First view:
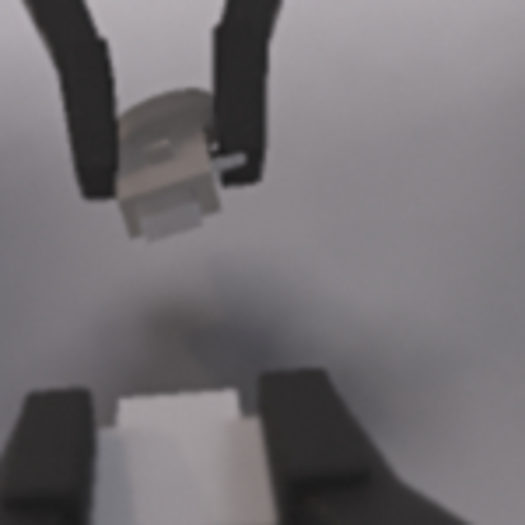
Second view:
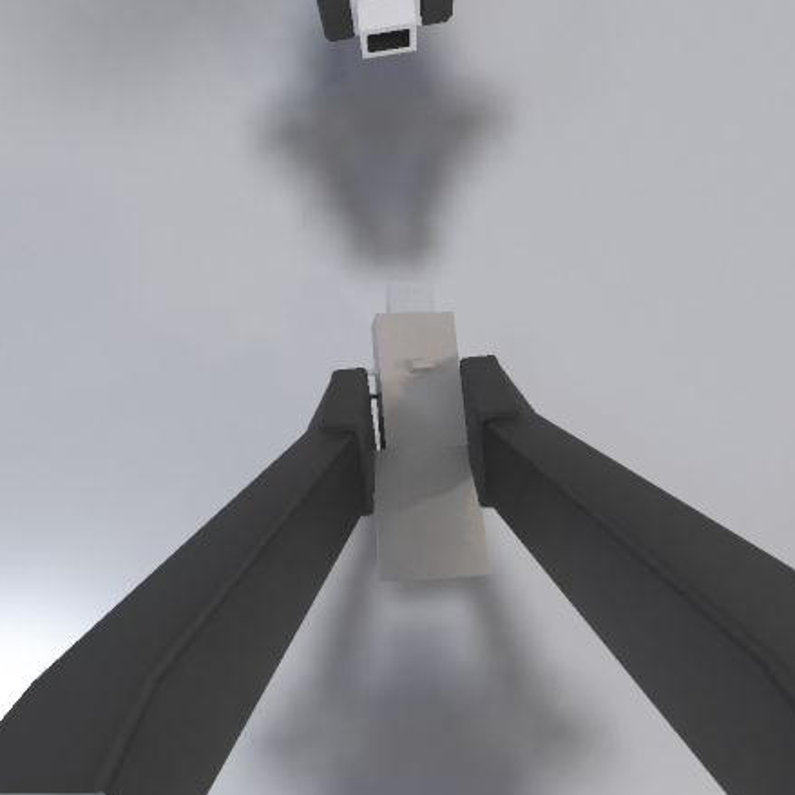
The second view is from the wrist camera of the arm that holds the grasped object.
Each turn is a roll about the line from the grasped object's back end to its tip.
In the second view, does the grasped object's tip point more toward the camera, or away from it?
away
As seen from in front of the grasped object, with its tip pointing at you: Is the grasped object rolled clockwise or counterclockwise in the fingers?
counterclockwise
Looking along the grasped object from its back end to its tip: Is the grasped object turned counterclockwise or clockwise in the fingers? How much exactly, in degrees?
clockwise, 13°
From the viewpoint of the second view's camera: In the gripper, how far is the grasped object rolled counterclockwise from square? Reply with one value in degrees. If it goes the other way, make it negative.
-13
